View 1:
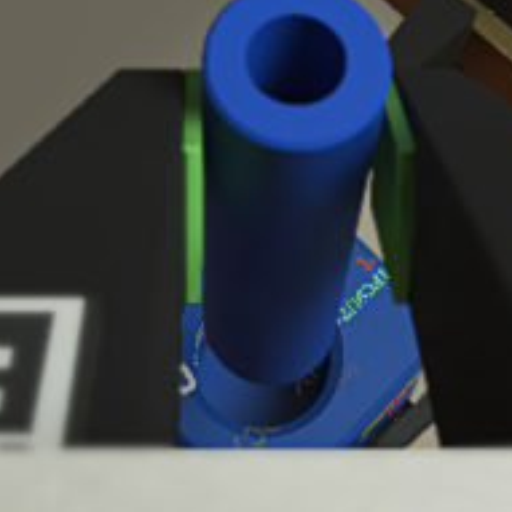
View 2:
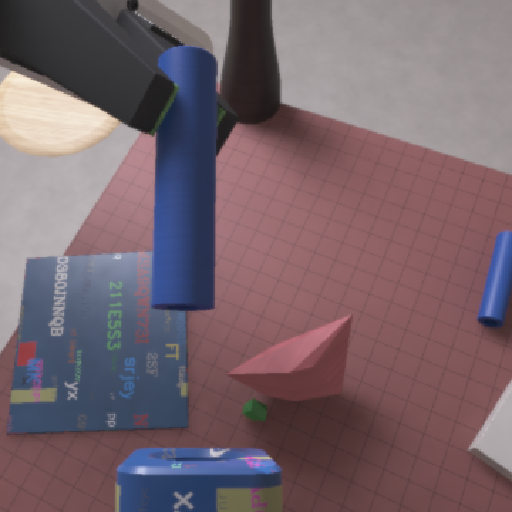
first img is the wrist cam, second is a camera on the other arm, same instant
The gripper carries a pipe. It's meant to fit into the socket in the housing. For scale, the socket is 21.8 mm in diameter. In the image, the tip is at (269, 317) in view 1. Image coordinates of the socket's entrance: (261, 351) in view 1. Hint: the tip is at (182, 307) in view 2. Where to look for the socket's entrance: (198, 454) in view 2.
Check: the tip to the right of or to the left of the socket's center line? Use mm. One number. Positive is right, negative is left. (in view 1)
-0.3
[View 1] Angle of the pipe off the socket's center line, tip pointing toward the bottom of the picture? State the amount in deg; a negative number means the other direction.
+1
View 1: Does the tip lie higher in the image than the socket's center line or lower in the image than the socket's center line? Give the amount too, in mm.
lower, 6.2 mm
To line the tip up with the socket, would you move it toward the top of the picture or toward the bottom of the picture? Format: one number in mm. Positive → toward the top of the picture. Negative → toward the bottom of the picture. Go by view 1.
+6.2
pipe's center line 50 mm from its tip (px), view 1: (285, 162)
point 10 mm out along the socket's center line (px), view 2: (198, 414)
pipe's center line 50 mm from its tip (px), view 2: (186, 136)
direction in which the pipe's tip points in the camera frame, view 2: [-0.02, 0.99, -0.16]
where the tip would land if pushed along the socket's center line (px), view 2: (182, 452)
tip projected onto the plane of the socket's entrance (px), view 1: (260, 393)
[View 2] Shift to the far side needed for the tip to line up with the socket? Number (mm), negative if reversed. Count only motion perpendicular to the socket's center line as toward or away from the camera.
-4.6
